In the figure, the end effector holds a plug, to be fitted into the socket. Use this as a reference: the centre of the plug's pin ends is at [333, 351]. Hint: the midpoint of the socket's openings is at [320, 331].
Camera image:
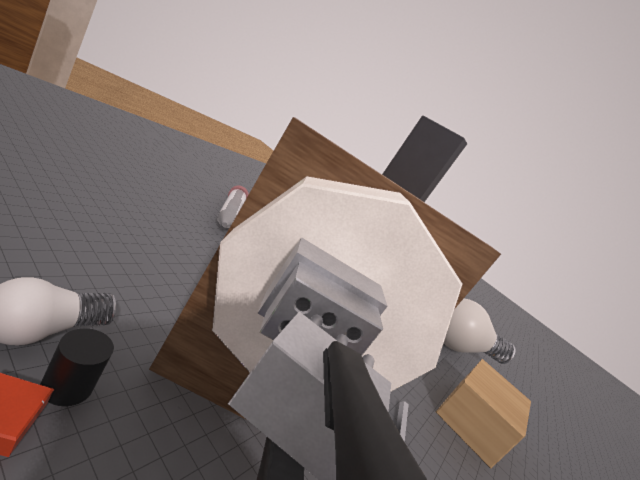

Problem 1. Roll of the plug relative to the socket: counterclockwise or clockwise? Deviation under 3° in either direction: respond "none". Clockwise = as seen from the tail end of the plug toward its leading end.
none

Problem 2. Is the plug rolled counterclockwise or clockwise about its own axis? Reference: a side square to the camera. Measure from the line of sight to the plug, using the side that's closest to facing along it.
Clockwise

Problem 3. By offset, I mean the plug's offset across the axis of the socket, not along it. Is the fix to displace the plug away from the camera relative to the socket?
No

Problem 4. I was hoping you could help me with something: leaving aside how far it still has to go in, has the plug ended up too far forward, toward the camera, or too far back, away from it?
back
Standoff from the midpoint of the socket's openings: 5.3 mm
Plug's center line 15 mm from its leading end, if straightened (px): [333, 393]
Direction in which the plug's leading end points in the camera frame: [0.25, -0.15, 0.96]

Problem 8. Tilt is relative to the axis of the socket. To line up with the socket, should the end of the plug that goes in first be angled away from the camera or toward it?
toward

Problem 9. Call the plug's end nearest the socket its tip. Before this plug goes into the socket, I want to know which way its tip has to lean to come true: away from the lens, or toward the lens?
Toward the lens

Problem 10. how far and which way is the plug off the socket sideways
3.5 mm right

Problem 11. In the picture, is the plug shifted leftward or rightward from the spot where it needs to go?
It's shifted rightward.
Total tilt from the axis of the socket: 15°
